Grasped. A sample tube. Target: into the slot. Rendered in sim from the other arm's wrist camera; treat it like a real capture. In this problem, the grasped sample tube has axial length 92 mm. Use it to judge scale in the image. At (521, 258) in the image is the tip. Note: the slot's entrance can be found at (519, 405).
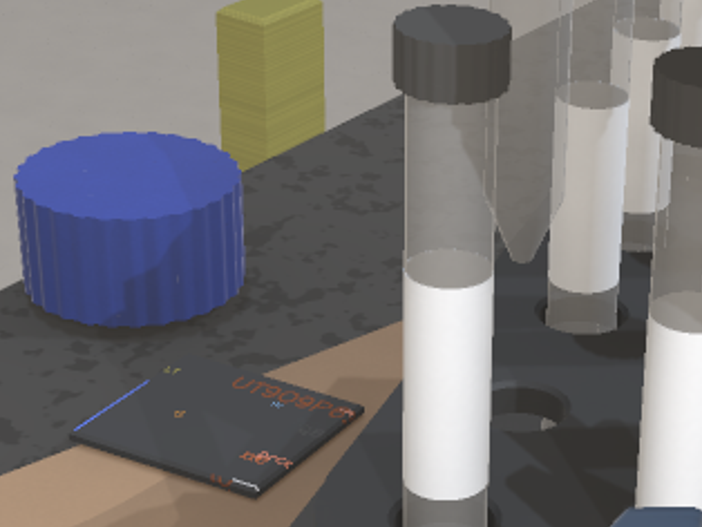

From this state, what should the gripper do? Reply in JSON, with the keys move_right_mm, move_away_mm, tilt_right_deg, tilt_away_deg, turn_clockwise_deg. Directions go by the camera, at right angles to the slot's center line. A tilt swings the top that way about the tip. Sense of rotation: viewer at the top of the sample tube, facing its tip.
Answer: {"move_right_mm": 0.3, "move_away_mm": 0.1, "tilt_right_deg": 0, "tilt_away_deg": 0, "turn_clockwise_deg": 0}
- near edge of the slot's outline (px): (518, 429)
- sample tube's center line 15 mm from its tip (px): (526, 125)
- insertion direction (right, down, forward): [-0.10, 0.87, 0.48]
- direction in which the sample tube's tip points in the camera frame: [-0.11, 0.87, 0.47]
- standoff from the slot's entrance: 18 mm
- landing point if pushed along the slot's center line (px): (516, 405)
